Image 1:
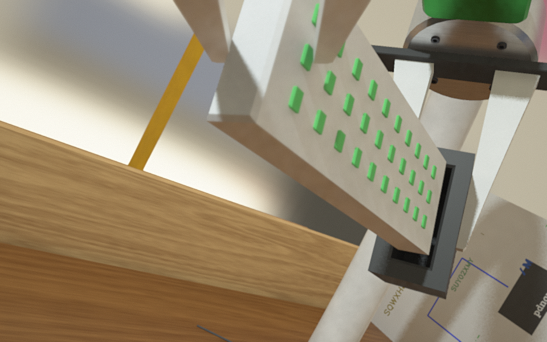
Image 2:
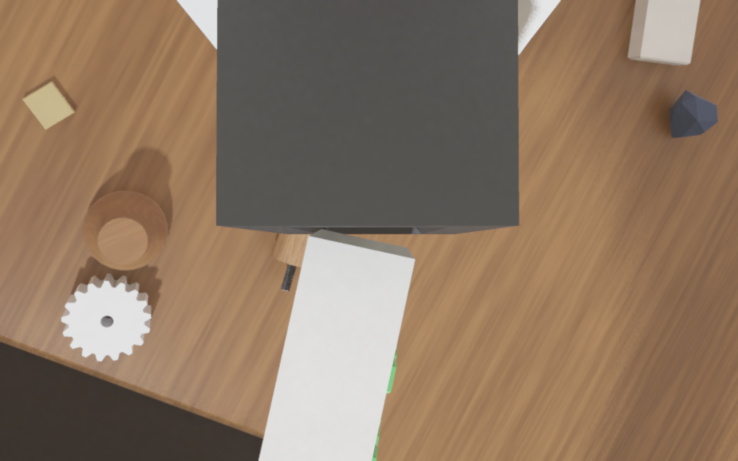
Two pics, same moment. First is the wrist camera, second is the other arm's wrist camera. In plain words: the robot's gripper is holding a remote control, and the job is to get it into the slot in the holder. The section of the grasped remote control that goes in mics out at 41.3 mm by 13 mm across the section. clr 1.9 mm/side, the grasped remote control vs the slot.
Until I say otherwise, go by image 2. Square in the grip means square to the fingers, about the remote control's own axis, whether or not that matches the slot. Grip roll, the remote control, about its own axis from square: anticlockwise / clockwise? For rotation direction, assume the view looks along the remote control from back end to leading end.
clockwise
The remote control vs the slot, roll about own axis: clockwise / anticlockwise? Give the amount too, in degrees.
2 degrees anticlockwise
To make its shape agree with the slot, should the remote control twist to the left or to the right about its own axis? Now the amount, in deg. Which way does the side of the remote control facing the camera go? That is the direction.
2 degrees right
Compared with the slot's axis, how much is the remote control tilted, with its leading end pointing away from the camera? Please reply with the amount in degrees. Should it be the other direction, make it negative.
0
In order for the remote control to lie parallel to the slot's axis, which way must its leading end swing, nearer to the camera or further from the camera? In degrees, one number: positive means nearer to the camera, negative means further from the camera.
0
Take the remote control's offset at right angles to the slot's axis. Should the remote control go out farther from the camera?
Yes
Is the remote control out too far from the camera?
No
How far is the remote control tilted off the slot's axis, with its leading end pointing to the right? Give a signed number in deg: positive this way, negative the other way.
12
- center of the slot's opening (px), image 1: [421, 212]
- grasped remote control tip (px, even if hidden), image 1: [423, 206]
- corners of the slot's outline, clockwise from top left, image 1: [414, 160], [452, 167], [429, 267], [390, 257]
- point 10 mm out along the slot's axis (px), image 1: [420, 207]
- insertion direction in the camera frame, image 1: [0.31, 0.28, 0.91]
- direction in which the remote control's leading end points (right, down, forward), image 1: [0.50, 0.33, 0.80]
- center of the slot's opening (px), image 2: [370, 231]
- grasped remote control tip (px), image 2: [371, 241]
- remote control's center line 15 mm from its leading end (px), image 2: [349, 339]
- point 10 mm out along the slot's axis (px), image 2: [370, 296]
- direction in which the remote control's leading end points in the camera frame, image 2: [0.21, -0.98, 0.03]
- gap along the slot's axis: 1.6 mm
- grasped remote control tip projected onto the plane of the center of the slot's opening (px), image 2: [371, 231]
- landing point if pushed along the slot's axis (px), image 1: [423, 207]
